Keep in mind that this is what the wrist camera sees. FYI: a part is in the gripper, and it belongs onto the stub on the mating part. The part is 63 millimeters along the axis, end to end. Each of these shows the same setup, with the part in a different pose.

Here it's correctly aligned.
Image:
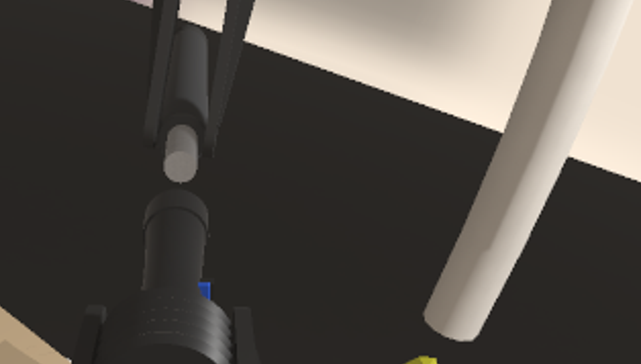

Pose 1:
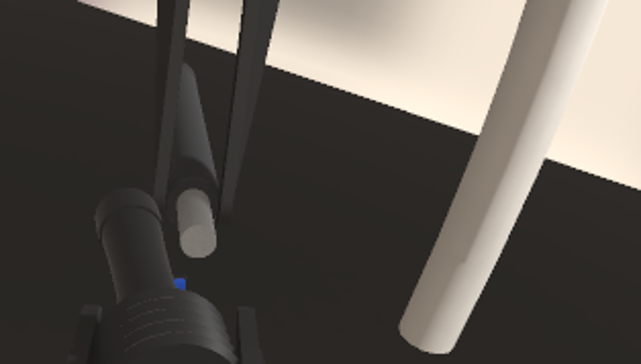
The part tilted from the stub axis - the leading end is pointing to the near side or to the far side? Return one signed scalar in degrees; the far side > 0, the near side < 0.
-1
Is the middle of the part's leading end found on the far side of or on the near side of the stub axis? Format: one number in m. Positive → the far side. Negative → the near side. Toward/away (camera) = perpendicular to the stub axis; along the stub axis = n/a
-0.0072
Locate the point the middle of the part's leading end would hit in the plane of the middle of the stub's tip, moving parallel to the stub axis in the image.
[127, 215]
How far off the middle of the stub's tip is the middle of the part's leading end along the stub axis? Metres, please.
0.0009 m

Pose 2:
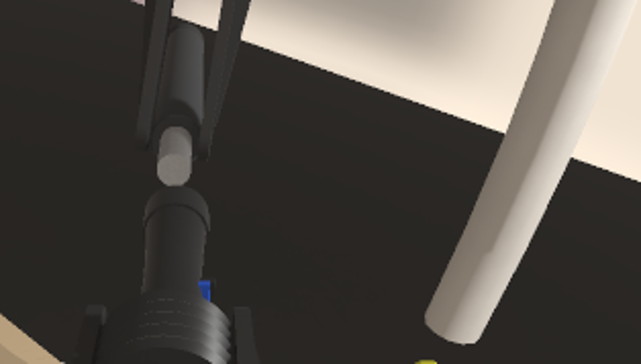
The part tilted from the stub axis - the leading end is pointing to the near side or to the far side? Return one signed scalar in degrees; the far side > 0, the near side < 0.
-1
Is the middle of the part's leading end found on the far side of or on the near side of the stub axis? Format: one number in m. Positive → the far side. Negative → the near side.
0.0011
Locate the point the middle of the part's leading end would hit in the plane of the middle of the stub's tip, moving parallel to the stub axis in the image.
[179, 175]
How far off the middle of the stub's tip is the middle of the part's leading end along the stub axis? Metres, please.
0.0216 m

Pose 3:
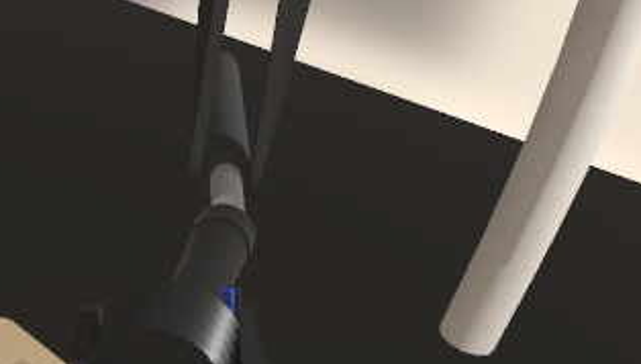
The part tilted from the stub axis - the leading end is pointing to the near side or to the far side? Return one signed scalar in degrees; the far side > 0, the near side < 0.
5
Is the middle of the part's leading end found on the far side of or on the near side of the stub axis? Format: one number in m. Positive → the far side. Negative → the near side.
-0.0034
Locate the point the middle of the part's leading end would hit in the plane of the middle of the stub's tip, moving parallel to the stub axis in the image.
[222, 196]
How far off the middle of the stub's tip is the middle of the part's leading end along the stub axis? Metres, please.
0.0195 m
